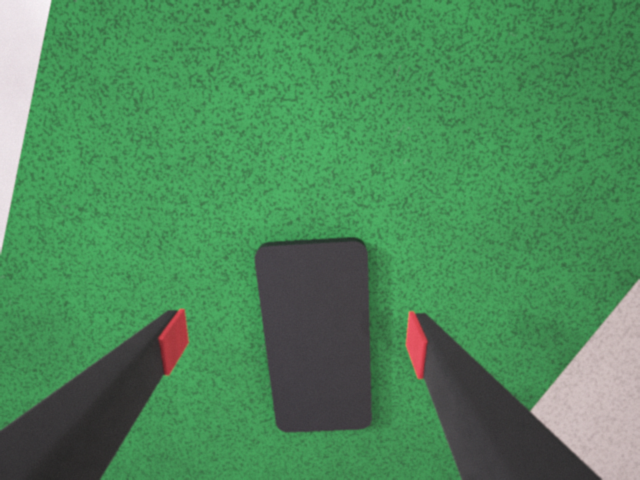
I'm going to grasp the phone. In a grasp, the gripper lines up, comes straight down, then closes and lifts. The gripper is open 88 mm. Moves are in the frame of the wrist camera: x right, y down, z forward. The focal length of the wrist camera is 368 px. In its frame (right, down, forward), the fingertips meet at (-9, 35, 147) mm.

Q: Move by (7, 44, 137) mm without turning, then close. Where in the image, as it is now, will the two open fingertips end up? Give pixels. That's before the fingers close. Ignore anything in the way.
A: (260, 341) and (373, 343)

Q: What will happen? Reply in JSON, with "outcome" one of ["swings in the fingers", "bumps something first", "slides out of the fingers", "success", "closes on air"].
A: {"outcome": "success"}

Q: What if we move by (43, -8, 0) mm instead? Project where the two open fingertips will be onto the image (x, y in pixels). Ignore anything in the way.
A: (294, 305) and (514, 307)

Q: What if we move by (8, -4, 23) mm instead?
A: (223, 305) and (413, 307)

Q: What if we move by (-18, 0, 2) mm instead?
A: (145, 324) and (362, 327)

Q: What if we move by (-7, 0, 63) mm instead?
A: (214, 300) and (368, 301)

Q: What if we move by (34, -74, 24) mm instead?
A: (278, 155) and (468, 157)

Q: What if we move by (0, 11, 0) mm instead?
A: (187, 351) and (407, 354)

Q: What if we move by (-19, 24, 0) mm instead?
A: (139, 385) and (359, 388)

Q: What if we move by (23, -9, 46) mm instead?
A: (261, 288) and (429, 290)
